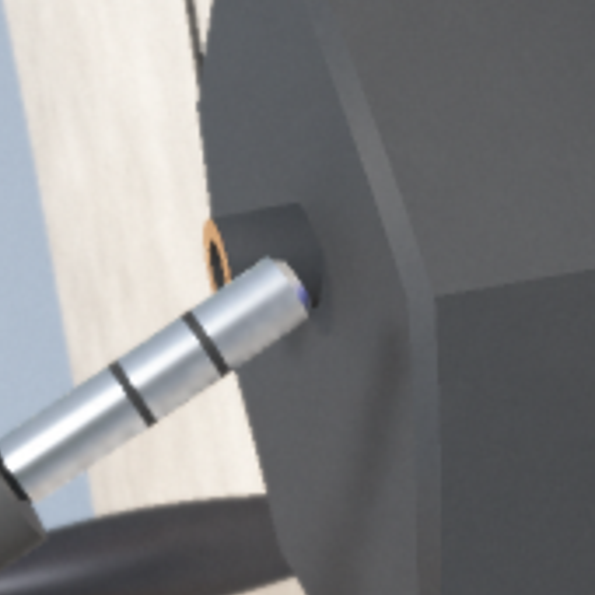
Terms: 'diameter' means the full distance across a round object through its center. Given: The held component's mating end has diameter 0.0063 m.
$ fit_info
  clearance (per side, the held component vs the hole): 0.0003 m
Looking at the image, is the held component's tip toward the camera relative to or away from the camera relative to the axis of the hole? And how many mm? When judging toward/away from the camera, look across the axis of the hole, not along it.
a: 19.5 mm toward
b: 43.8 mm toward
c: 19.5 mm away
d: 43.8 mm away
b

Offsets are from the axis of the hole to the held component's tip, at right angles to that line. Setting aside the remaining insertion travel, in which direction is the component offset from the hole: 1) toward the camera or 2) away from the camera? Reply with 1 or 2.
1

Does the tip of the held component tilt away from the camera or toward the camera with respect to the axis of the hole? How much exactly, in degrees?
toward, 7 deg

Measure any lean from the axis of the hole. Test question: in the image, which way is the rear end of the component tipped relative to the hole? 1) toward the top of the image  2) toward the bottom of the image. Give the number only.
2

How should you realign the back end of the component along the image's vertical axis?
Tilt it up

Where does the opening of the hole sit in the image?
(217, 270)

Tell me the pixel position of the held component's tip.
(296, 282)

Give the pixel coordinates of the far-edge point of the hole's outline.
(211, 271)

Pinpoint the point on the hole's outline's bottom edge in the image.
(223, 301)

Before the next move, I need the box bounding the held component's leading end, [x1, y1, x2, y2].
[281, 260, 311, 303]

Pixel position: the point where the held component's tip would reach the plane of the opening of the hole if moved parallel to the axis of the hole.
(323, 277)
